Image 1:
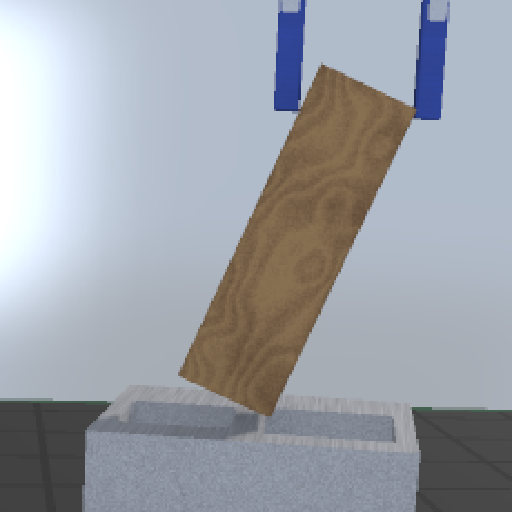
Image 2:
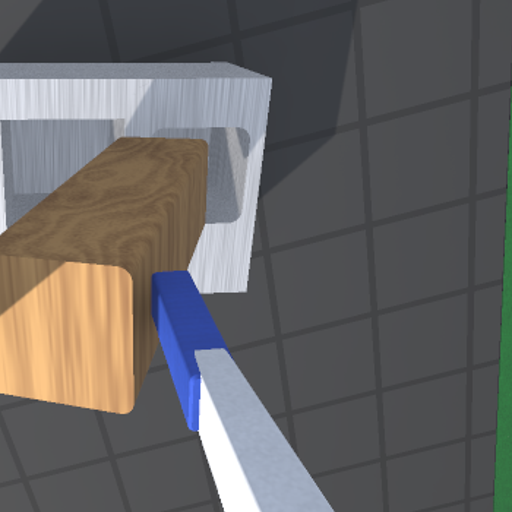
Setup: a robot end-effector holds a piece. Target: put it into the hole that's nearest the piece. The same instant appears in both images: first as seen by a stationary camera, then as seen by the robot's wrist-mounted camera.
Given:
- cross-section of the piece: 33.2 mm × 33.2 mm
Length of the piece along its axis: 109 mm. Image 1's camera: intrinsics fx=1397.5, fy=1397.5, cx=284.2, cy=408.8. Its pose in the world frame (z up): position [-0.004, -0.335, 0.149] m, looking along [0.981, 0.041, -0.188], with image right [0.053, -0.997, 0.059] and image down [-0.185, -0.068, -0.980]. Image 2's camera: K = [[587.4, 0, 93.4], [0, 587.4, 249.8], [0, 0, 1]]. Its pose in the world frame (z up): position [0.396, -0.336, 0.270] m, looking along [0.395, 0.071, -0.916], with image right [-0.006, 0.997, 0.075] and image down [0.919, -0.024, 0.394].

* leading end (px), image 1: (226, 387)
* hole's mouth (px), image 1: (178, 413)
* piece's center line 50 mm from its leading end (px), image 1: (289, 252)
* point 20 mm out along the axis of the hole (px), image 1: (180, 355)
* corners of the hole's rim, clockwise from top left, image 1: (131, 400), (238, 407), (228, 428), (113, 420)
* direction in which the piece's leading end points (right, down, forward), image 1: [-0.42, 0.89, 0.18]
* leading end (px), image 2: (160, 183)
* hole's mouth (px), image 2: (197, 177)
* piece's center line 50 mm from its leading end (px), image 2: (126, 232)
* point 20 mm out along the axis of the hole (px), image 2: (210, 193)
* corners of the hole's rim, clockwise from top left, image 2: (150, 128), (251, 127), (240, 222), (146, 224)
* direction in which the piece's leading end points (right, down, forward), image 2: [0.30, -0.38, 0.87]
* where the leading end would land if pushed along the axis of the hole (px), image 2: (155, 175)
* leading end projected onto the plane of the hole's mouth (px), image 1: (225, 417)
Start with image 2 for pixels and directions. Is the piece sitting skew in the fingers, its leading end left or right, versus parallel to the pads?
right
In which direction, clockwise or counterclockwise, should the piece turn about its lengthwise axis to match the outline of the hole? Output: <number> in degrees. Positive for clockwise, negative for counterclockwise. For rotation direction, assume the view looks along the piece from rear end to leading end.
2
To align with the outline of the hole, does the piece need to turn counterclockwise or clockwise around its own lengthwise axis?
clockwise
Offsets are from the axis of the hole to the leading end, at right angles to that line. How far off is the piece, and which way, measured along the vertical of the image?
1.1 mm toward the top
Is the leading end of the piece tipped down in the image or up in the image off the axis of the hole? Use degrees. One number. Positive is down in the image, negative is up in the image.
0
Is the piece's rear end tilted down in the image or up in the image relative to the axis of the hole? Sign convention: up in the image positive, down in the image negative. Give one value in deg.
0
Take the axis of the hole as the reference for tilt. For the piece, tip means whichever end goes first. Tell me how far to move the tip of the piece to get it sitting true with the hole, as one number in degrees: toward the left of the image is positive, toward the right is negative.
22°
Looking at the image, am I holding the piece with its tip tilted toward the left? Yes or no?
No
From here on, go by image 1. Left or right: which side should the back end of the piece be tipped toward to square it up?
Left
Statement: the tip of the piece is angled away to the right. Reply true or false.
false
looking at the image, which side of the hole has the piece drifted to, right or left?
right
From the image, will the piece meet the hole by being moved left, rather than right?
Yes
